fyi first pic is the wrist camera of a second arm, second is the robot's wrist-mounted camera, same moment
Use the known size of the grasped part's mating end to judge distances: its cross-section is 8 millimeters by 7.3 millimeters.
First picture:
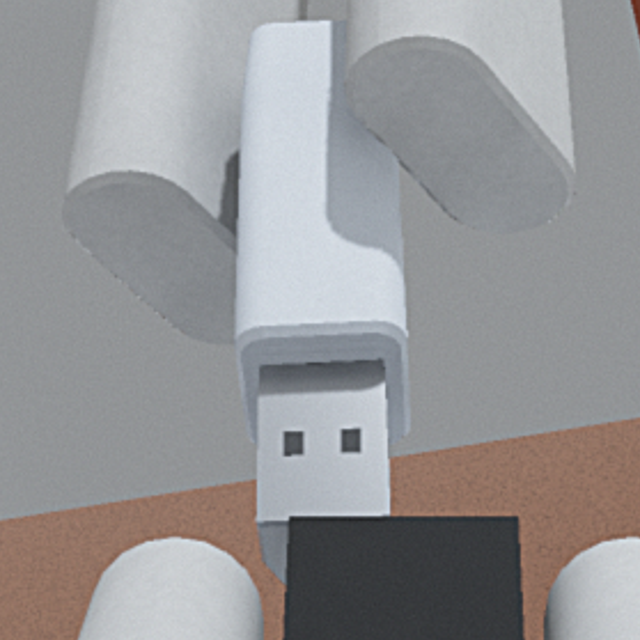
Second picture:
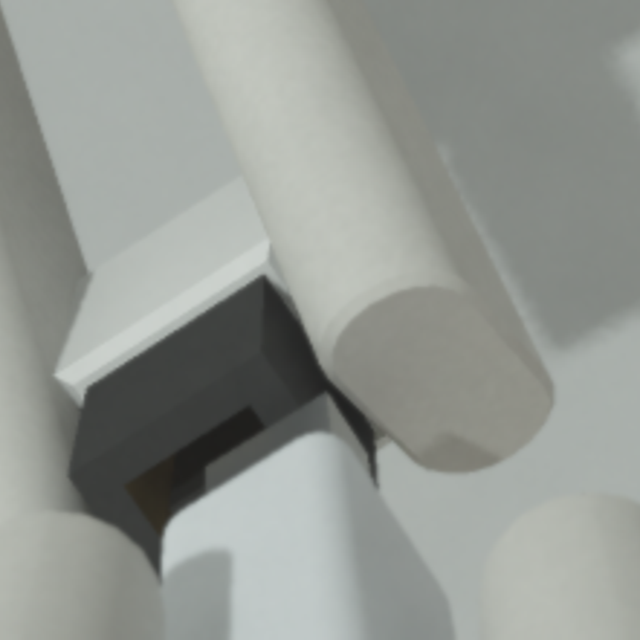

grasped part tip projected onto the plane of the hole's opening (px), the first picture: [325, 581]
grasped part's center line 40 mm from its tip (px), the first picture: [321, 90]
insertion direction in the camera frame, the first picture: [0.00, 0.69, -0.72]
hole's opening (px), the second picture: [225, 499]
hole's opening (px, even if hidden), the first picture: [403, 574]

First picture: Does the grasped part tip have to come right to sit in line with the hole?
yes

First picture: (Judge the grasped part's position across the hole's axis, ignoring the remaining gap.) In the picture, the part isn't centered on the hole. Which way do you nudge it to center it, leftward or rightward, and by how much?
Rightward, 4.7 mm
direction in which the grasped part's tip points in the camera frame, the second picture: [-0.09, -0.13, 0.99]
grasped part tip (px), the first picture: [326, 555]

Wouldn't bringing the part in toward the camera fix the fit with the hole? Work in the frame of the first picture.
Yes

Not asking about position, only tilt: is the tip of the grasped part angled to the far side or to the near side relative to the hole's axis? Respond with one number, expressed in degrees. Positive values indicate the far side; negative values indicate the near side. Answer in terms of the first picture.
0
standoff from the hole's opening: 1.8 mm
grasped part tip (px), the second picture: [300, 479]
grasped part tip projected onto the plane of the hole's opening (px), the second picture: [300, 466]
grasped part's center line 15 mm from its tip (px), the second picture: [309, 598]
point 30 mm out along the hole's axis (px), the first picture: [403, 200]

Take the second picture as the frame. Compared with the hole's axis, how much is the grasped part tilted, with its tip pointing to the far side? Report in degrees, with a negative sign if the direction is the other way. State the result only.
1
